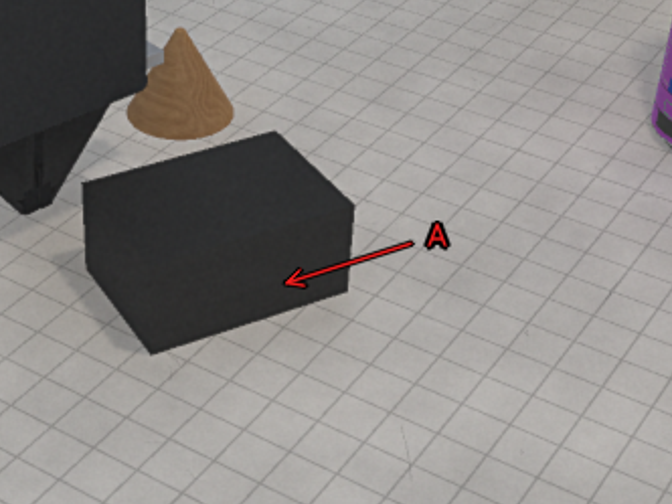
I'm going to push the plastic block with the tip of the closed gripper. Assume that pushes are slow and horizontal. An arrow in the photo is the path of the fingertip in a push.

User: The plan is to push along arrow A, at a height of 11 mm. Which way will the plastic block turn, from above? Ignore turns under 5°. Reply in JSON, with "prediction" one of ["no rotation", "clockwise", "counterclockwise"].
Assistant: {"prediction": "clockwise"}
